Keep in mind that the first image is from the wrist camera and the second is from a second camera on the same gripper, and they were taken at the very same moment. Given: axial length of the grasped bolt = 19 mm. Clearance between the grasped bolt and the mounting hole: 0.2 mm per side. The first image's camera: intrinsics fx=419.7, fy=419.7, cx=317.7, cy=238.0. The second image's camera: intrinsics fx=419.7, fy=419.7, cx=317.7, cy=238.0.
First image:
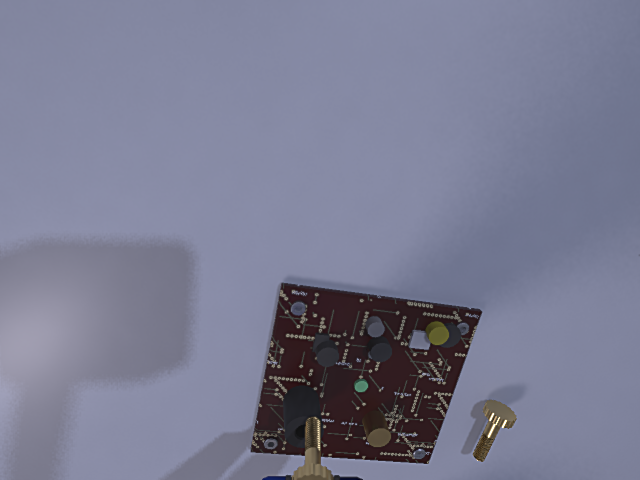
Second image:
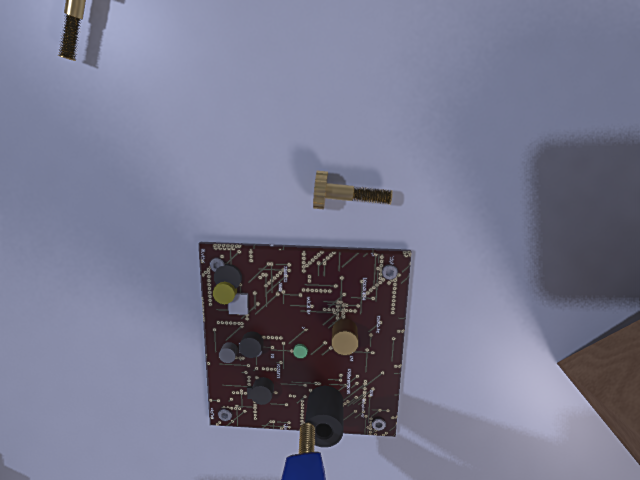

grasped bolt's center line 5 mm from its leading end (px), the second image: [306, 443]
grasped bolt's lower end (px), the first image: [313, 422]

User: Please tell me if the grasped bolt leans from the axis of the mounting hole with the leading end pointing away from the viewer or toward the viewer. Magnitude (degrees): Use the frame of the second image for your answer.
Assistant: toward, 5.3°
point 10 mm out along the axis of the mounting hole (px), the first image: [307, 463]
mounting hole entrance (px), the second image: [323, 431]
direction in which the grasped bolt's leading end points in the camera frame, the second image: [0.00, -0.37, 0.93]
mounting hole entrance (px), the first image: [304, 432]

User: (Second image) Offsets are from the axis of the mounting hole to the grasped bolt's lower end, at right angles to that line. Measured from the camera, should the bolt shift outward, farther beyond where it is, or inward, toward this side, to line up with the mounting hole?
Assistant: Outward

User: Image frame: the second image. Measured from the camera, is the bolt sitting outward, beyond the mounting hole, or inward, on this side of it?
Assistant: Inward

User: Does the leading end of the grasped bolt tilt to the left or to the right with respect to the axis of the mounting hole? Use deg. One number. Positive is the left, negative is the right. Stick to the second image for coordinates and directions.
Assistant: 4.2

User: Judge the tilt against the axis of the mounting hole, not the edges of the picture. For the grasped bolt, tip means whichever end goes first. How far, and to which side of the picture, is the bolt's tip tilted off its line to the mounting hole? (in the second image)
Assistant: 4.2° to the left
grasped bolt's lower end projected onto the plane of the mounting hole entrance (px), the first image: [312, 419]
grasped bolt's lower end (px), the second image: [307, 428]

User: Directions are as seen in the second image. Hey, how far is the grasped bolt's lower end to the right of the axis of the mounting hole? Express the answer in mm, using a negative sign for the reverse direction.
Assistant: -4

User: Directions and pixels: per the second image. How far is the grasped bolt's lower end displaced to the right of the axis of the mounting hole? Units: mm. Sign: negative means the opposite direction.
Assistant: -4
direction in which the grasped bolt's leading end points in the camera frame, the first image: [0.00, -0.37, 0.93]
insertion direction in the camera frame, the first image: [-0.11, -0.33, 0.94]
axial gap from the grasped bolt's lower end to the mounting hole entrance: 1 mm
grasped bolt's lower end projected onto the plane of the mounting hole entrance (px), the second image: [307, 425]
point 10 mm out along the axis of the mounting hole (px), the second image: [321, 460]
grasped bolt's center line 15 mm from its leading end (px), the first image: [312, 473]
